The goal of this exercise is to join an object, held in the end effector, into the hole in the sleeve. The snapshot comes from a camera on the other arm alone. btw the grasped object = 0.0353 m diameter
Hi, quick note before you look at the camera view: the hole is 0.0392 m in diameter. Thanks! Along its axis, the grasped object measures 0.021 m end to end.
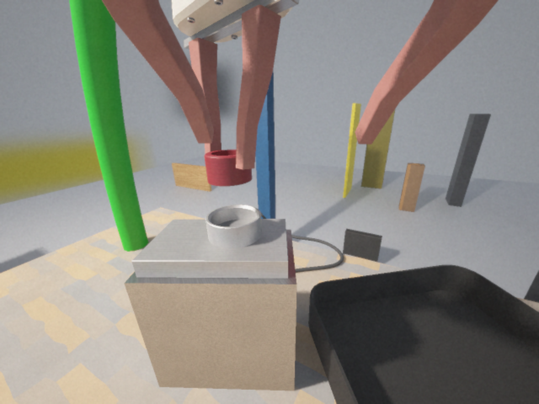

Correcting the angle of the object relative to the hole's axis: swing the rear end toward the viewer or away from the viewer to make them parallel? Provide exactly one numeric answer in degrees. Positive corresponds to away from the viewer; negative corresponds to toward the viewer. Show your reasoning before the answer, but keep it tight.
If it were straight, the object would be seen about 74° from end-on
It's seen about 74° from end-on
Its rear end leans 74 - 74 = 0°
Final answer: 0

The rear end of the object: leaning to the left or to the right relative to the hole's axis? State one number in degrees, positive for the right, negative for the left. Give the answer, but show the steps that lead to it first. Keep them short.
Lower end at (230, 179)
20 mm back along its center line: (227, 154)
If it were straight, that would be at (227, 154)
The difference has a component of 0.0 px to the right
At about 1.32 px/mm, that's 0.0 / 1.32 = 0.0 mm
Its rear end leans asin(0.0 / 20) = 0° that way
Final answer: 0

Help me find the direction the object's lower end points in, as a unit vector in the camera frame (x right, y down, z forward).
[0.03, 0.93, 0.37]

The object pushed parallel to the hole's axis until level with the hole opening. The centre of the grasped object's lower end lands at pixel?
(233, 214)

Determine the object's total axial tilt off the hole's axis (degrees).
0°
